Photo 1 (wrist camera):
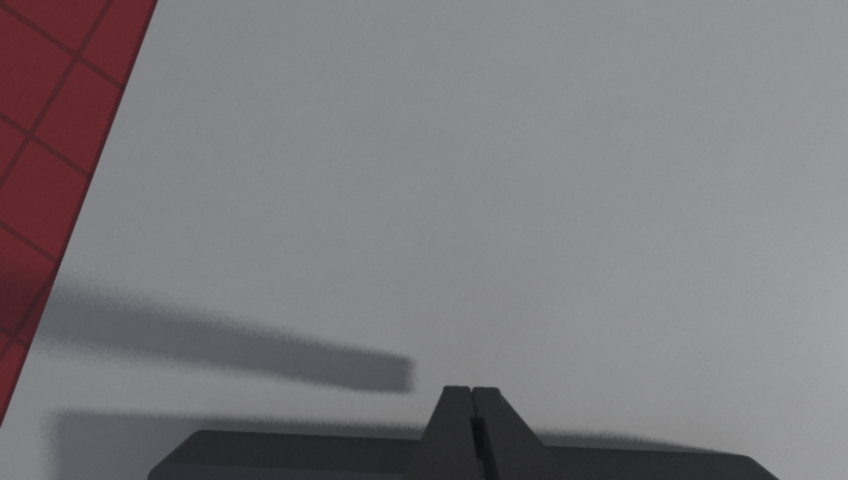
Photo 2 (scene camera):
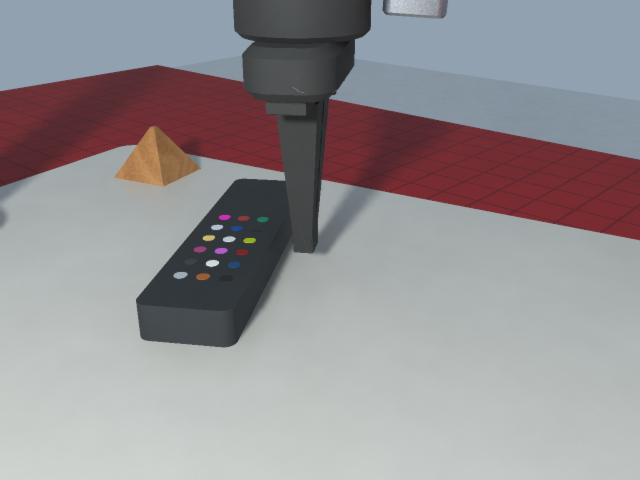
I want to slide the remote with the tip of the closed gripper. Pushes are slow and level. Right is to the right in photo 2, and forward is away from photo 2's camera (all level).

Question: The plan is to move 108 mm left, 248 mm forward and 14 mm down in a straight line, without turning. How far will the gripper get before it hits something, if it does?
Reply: About 22 mm
